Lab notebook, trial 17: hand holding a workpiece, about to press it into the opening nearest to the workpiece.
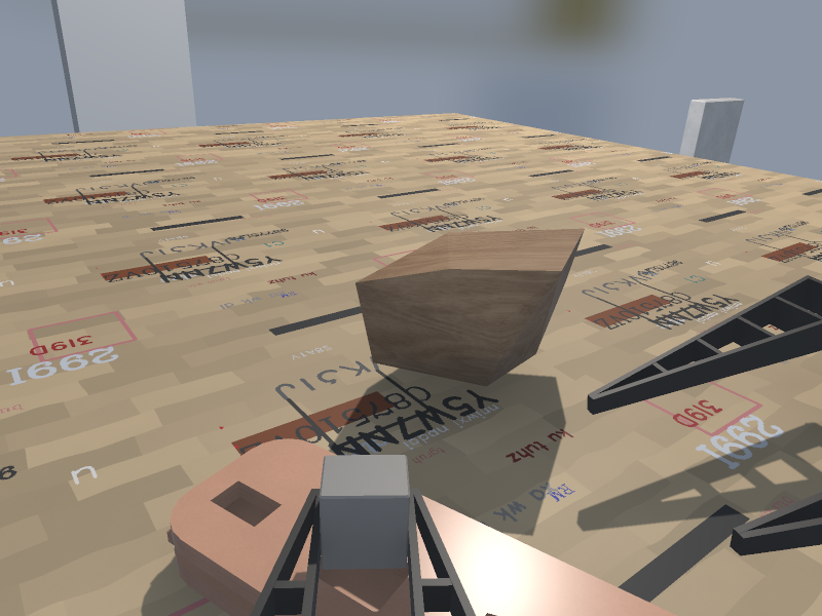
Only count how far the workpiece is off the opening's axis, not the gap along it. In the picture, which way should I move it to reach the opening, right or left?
left
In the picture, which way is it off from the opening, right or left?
right
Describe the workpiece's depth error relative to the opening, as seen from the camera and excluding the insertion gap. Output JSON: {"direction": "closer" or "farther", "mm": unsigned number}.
{"direction": "farther", "mm": 1}
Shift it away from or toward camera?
Toward
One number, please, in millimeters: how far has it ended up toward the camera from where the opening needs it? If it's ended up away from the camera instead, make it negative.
-1 mm
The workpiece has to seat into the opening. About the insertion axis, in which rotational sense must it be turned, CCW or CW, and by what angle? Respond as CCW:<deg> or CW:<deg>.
CW:36
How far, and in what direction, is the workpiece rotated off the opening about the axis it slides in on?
36 degrees counterclockwise
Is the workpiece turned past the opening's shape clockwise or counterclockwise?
counterclockwise
